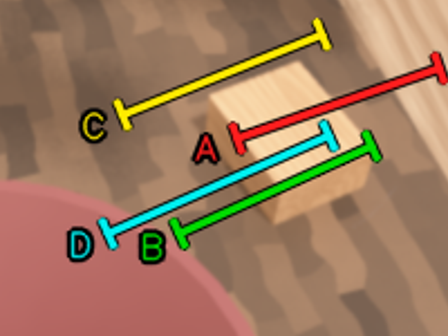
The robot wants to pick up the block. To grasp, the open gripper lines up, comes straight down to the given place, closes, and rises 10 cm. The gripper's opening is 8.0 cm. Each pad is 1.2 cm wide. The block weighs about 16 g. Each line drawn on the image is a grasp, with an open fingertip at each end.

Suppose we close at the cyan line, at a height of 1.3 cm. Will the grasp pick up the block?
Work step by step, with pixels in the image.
Open fingertips: (108, 233) and (328, 135)
Way in: a finger hits the block at (322, 112).
Answer: No.
